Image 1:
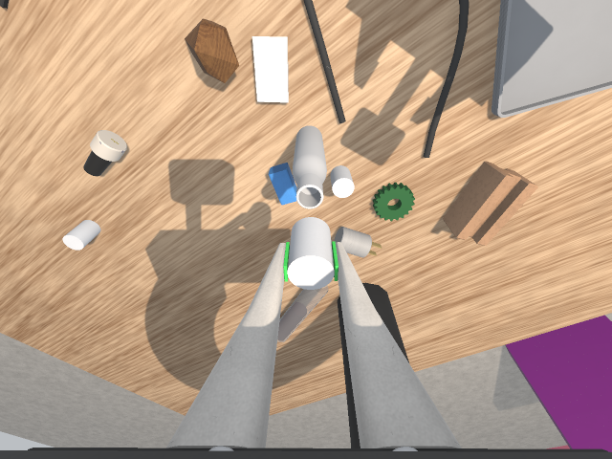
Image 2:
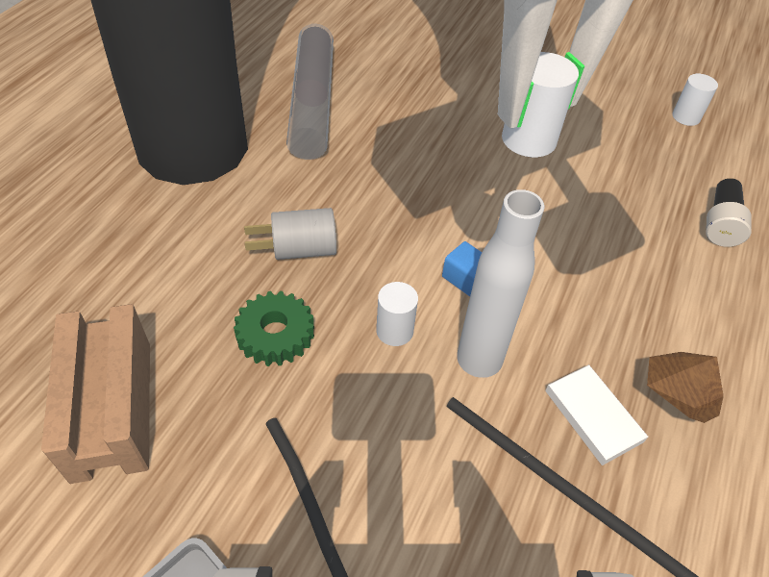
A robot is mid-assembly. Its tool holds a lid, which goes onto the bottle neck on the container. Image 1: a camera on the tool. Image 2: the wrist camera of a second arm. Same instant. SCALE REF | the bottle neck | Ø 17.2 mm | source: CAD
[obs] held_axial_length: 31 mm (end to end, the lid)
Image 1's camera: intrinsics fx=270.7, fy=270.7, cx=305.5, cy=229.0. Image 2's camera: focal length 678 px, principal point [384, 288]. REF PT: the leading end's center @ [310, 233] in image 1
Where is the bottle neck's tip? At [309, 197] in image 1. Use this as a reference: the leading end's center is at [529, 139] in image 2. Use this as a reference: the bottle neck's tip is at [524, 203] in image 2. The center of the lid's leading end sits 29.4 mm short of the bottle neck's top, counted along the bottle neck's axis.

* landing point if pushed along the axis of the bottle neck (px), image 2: [514, 194]
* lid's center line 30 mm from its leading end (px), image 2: [547, 72]
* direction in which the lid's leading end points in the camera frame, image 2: [-0.05, 0.62, 0.78]
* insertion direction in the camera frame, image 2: [-0.04, 0.62, 0.79]
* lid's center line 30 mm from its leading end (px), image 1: [310, 271]
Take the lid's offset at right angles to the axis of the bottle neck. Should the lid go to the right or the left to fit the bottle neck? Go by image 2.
It should go to the right.
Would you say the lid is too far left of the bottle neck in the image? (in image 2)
Yes
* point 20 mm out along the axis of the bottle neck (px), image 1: [310, 214]
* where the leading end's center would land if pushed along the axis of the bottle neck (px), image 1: [310, 206]
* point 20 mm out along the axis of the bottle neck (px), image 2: [534, 167]
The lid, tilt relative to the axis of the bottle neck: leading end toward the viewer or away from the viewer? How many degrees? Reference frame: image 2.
0 degrees
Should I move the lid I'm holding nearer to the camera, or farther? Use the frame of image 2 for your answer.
I should move it nearer.
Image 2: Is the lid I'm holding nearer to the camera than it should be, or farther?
It's farther than it should be.
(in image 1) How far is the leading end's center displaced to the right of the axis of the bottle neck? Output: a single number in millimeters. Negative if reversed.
+0.3
